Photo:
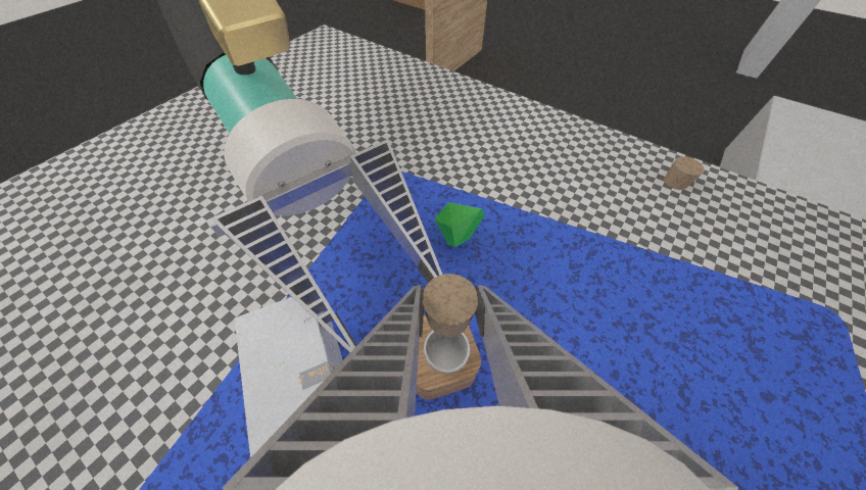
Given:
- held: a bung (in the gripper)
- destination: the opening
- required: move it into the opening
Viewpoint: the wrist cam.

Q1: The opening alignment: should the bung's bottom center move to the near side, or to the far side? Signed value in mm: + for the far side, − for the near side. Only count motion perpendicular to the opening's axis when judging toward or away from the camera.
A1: -4.7

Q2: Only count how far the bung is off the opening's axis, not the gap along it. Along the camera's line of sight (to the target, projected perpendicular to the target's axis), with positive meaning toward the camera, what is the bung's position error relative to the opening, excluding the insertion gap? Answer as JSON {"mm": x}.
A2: {"mm": -4.7}

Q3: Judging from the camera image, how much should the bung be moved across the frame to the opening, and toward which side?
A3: 1.0 mm toward the right

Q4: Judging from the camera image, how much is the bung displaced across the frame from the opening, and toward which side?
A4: 1.0 mm toward the left

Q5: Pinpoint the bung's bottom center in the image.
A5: (448, 316)

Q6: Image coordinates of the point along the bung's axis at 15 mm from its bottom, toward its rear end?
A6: (449, 304)

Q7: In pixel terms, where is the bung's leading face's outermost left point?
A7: (427, 313)

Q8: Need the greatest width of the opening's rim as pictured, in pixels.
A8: 42

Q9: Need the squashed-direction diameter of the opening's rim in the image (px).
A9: 41

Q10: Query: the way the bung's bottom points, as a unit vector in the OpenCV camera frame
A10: [0.00, 0.57, 0.82]

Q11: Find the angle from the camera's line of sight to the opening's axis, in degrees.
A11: 18

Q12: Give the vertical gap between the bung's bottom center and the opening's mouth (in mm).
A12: 40.0

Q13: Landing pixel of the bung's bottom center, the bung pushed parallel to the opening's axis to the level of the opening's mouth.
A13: (446, 340)

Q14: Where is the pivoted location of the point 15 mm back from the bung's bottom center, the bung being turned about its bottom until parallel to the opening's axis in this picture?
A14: (449, 304)

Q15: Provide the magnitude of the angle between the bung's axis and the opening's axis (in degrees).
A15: 0
